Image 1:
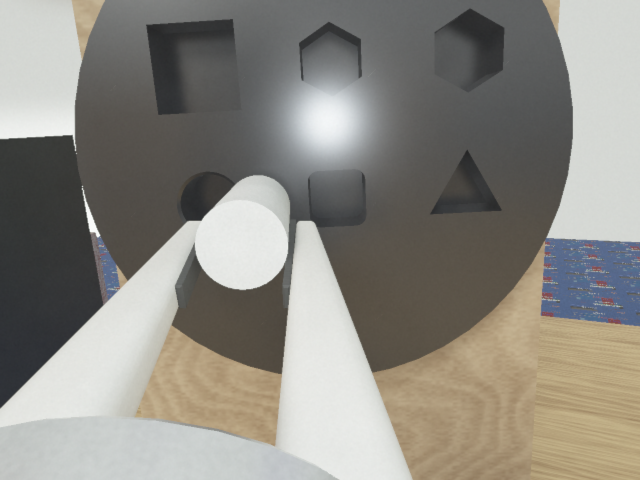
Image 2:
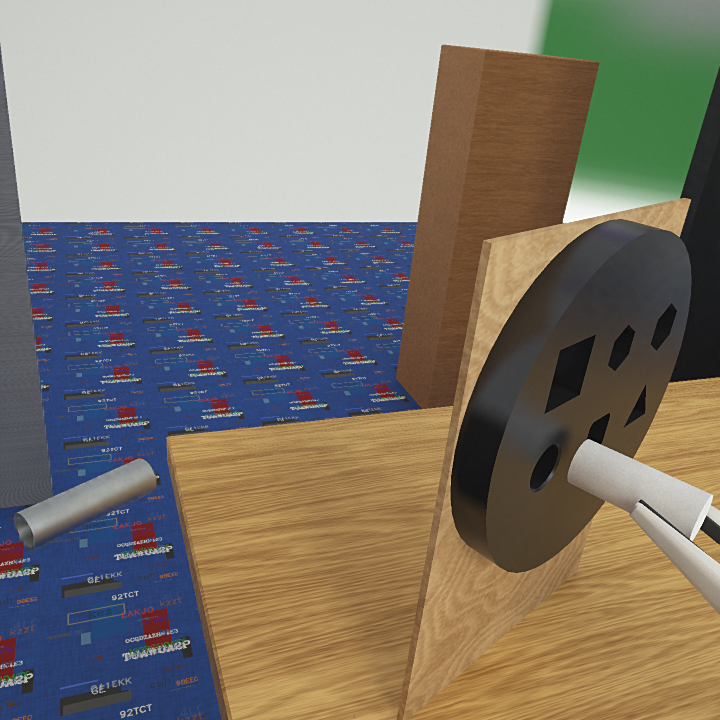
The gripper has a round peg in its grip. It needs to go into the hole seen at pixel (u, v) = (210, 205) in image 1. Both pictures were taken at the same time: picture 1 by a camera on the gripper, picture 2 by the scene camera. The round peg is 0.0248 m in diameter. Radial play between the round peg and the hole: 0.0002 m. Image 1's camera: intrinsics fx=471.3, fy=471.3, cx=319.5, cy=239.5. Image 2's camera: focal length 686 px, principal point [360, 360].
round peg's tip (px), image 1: [258, 206]
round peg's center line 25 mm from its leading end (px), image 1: [253, 219]
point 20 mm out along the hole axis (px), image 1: [197, 214]
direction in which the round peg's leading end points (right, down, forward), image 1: [-0.05, -0.24, 0.97]
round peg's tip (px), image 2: [579, 461]
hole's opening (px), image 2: [545, 467]
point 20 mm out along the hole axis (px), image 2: [581, 487]
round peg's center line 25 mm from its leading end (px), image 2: [625, 483]
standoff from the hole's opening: 7 mm
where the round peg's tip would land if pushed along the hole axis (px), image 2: [567, 454]
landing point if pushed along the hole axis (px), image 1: [261, 203]
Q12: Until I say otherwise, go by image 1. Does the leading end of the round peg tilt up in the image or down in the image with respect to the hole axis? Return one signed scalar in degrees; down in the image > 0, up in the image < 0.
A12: 0.3
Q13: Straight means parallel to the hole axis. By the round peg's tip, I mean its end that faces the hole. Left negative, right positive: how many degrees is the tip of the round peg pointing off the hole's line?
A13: -3.9°
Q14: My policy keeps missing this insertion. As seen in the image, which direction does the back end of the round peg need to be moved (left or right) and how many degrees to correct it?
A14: Left, 3.9 degrees
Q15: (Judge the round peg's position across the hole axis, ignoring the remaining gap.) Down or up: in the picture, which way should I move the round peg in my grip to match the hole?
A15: down
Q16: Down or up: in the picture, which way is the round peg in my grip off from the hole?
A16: up
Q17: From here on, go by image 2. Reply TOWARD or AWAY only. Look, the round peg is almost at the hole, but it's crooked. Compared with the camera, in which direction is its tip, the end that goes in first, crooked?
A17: TOWARD
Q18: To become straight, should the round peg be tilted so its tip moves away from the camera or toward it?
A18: It should be tilted so its tip moves away from the camera.
